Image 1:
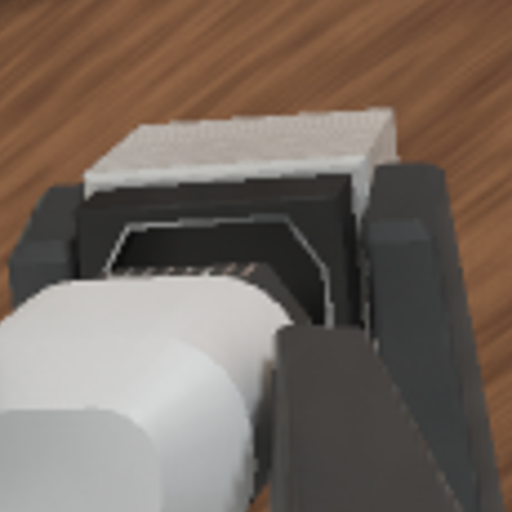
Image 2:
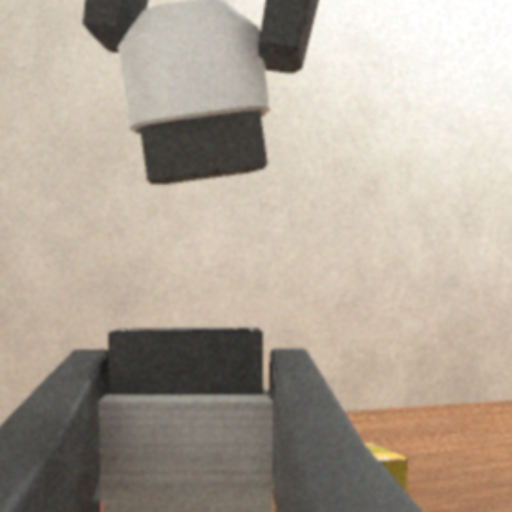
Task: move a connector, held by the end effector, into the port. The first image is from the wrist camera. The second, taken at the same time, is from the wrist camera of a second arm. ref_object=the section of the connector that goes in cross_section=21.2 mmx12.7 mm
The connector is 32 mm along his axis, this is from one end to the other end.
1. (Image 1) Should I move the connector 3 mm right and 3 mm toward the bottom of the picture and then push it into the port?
No. That move goes the wrong way. Tilt the connector's back end 7° right and 4° toward the top of the picture, pivoting on its leading end. Move the connector 3 mm left and 3 mm toward the bottom of the picture. Then guide it straight in.
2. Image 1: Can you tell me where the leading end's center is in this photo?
[194, 337]
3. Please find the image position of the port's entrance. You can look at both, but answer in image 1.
[213, 291]
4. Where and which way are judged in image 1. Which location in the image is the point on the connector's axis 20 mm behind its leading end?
[116, 419]
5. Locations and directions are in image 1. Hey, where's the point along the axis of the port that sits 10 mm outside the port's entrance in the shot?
[194, 317]
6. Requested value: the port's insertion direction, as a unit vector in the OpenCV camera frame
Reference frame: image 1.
[0.14, -0.34, 0.93]
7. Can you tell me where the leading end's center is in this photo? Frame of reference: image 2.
[207, 176]
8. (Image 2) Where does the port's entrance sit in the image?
[188, 329]
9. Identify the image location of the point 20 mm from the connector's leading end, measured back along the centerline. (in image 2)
[192, 69]
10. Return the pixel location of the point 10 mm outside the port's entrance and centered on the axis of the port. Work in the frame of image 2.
[188, 272]
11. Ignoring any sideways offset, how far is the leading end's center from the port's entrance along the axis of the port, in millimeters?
28 mm
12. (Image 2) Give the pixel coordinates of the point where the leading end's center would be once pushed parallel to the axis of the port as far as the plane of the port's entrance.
[207, 328]
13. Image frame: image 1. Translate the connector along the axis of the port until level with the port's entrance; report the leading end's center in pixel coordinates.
[245, 263]
